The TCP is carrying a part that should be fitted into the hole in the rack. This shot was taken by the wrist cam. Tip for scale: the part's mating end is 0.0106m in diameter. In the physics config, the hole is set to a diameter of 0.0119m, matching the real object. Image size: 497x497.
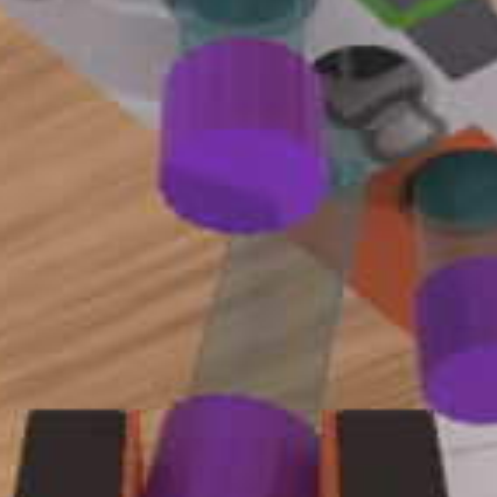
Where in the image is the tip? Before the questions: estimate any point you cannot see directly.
[313, 146]
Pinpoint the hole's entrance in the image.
[361, 97]
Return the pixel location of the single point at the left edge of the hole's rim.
[298, 101]
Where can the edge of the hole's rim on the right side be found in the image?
[424, 93]
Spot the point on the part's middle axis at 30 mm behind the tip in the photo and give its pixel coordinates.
[244, 438]
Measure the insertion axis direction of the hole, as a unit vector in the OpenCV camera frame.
[0.00, -0.68, 0.73]
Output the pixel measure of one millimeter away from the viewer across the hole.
7.2
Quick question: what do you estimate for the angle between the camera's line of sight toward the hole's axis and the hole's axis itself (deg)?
47°
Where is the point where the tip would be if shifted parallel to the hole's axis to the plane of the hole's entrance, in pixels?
[310, 100]
